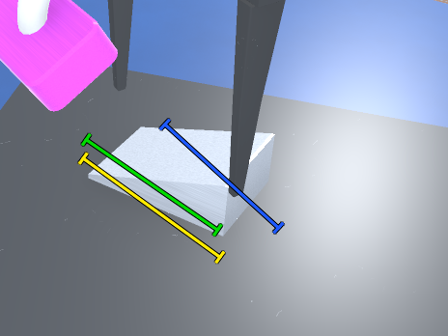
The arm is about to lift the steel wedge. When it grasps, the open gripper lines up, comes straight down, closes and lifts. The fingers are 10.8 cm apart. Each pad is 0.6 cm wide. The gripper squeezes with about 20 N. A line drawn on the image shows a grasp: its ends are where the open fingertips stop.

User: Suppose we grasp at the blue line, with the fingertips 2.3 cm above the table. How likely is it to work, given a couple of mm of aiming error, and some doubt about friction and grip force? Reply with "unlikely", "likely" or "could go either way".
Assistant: unlikely
